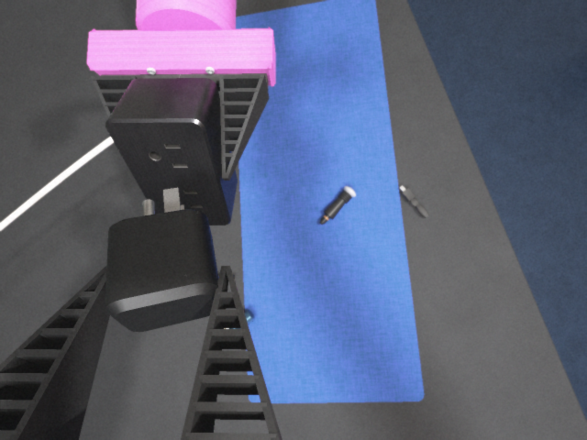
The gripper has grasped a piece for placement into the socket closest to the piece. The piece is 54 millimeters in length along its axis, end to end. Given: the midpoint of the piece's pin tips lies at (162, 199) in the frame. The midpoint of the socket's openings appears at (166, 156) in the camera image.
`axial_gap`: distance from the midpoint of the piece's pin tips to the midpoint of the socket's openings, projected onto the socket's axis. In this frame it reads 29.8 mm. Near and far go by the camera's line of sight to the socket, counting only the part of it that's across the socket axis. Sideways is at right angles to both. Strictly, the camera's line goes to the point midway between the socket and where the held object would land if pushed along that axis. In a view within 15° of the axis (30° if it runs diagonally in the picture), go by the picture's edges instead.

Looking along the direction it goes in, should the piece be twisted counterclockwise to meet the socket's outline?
Yes.
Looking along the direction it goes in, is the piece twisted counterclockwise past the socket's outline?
No.
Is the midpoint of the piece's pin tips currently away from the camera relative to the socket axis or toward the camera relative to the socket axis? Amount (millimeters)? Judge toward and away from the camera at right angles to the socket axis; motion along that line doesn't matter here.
Toward, 3 mm
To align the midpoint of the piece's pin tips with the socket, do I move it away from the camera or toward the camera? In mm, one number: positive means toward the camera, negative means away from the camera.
-3
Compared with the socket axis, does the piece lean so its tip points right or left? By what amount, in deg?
Left, 17°
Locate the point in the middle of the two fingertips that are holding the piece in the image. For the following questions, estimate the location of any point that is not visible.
(170, 268)
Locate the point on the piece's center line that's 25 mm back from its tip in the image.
(165, 246)
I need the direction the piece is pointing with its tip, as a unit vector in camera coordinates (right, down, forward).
[-0.27, -0.81, 0.52]
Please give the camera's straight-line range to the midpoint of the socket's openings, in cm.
17.8 cm
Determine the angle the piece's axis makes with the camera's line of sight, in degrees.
51°
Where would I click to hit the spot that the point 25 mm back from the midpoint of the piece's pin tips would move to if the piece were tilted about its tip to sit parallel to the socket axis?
(145, 245)
